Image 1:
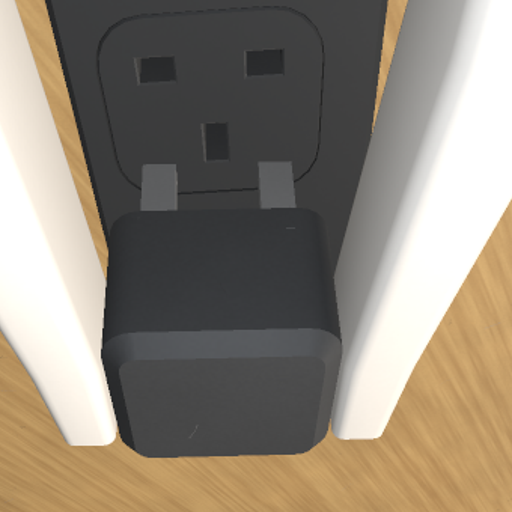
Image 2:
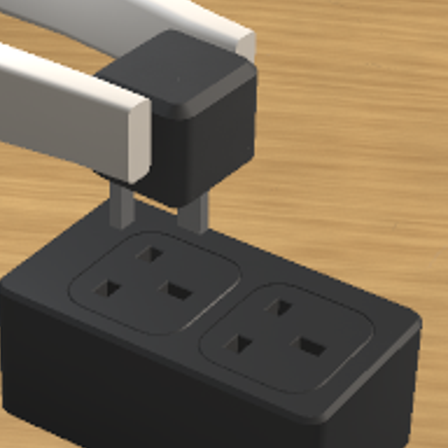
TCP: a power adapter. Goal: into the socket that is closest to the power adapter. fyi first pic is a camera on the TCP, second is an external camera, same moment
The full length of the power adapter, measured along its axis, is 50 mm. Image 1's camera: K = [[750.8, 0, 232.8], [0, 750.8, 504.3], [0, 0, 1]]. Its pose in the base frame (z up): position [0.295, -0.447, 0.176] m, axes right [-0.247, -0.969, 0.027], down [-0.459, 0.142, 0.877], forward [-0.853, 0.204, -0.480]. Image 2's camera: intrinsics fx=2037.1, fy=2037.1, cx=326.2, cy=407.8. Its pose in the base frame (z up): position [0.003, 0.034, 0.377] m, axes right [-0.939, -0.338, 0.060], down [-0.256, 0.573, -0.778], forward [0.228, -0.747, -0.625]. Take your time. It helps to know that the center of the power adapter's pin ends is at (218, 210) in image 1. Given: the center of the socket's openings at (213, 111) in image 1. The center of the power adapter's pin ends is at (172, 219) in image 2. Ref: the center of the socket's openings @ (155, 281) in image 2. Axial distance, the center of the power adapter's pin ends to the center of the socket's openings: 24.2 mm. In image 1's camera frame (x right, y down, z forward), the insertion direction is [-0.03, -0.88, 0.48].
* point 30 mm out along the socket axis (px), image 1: (215, 208)
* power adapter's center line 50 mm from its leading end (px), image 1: (223, 411)
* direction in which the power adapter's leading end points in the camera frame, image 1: [-0.03, -0.88, 0.48]
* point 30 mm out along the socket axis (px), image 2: (155, 196)
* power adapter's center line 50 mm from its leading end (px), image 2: (174, 66)
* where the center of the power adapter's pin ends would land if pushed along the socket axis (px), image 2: (171, 287)
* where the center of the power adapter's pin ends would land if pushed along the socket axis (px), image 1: (216, 135)
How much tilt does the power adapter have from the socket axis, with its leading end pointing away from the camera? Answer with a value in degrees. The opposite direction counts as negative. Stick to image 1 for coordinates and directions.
0
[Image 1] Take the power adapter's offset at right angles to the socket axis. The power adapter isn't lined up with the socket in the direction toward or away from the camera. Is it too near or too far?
Too far
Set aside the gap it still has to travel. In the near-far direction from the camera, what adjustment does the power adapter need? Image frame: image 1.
Move it nearer the camera.
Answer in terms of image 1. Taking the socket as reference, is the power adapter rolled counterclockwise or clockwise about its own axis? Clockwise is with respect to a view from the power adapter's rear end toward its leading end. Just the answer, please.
clockwise
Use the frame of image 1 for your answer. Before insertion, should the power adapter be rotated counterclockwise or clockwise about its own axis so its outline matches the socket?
counterclockwise
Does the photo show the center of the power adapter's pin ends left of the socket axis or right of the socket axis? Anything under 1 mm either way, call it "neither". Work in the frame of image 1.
neither
